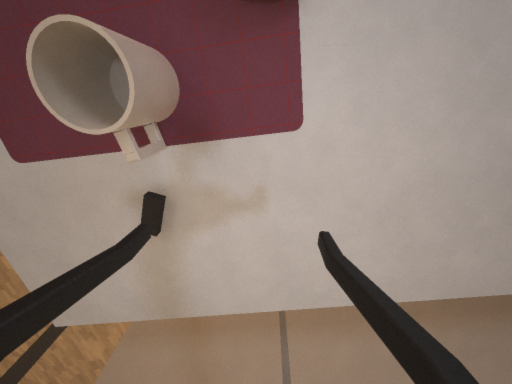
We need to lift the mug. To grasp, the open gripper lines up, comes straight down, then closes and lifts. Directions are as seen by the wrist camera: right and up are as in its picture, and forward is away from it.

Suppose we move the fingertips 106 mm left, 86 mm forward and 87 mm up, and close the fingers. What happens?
It's held firmly, and lifts cleanly.

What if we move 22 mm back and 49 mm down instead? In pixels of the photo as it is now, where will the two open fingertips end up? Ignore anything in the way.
(128, 342) and (331, 354)

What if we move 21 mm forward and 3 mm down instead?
(164, 230) and (309, 236)
